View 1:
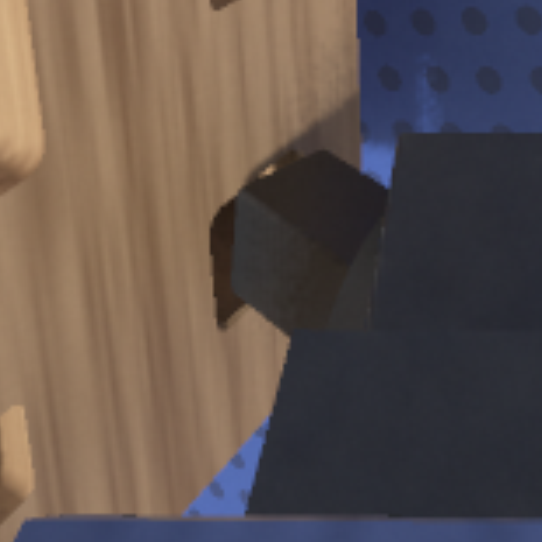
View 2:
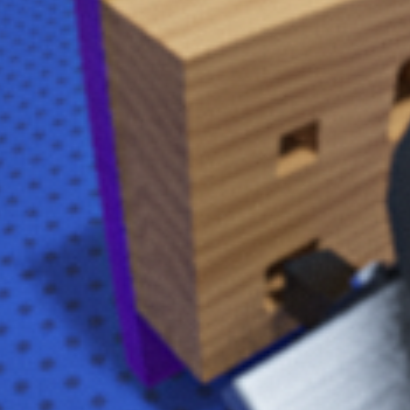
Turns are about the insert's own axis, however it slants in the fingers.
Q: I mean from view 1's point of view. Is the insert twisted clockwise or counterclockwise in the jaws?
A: Clockwise
